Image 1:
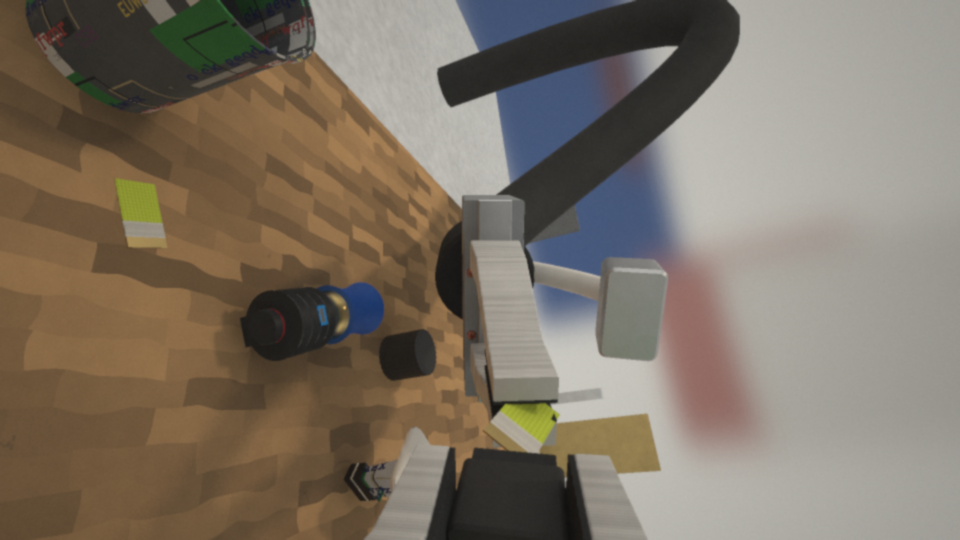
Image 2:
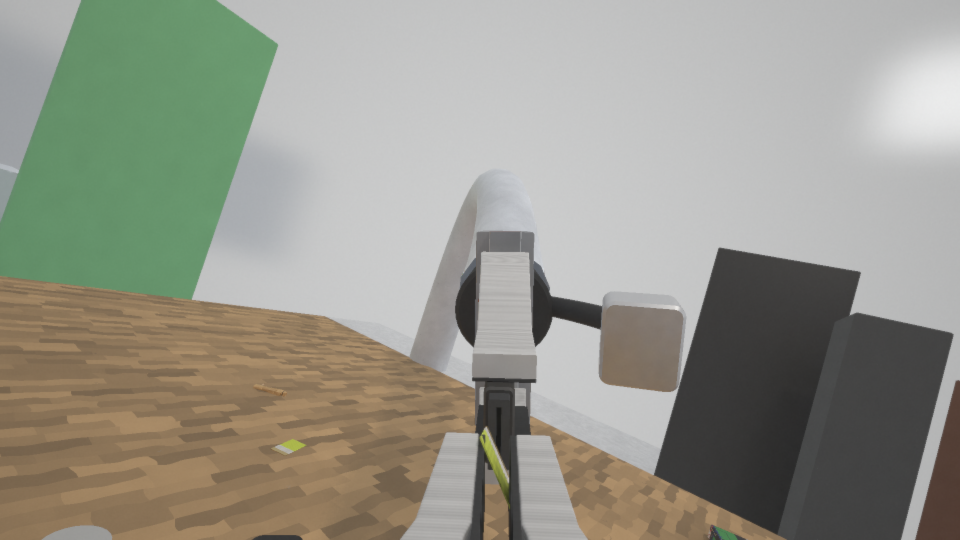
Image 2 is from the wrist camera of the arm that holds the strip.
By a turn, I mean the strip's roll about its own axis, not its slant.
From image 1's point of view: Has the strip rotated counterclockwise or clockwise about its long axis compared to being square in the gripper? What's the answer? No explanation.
clockwise
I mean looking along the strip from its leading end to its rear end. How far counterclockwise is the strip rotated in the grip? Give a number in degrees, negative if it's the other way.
-26
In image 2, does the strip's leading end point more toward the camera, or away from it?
away
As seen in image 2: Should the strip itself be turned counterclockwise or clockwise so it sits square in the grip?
clockwise
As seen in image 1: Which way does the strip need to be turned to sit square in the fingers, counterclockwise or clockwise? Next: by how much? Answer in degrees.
26° counterclockwise
